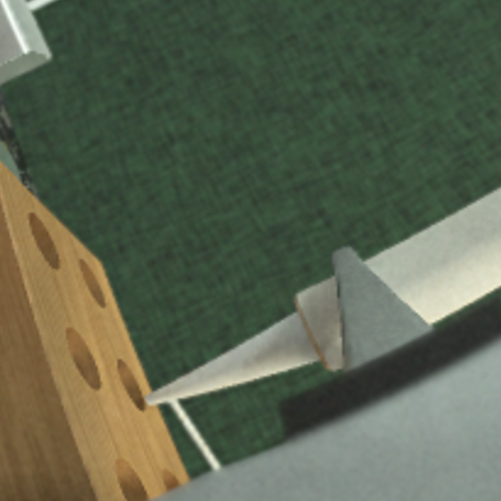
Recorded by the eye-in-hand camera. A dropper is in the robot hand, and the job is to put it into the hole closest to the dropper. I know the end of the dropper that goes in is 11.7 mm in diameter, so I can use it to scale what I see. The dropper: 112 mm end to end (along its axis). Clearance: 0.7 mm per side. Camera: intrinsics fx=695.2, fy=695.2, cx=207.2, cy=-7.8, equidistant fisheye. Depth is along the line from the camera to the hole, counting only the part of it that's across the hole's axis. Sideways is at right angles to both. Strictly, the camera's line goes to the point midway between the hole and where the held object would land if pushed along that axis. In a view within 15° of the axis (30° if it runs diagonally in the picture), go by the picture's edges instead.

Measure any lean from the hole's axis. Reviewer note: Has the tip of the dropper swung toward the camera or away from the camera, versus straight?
The tip has swung 6° away from the camera.
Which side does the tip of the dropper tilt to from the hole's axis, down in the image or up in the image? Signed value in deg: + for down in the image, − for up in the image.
-3
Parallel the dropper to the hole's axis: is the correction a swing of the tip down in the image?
yes
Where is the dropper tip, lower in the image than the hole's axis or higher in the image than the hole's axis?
lower
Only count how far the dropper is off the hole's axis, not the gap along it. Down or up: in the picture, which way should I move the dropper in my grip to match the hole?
up
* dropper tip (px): (148, 400)
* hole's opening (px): (131, 385)
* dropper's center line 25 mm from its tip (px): (254, 359)
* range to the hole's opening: 15.8 cm
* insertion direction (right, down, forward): [-0.89, 0.44, -0.11]
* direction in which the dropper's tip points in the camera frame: [-0.90, 0.44, 0.01]
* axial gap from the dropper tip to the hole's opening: 1.7 mm
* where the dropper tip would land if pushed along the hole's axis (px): (140, 403)
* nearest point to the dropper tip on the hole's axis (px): (138, 382)
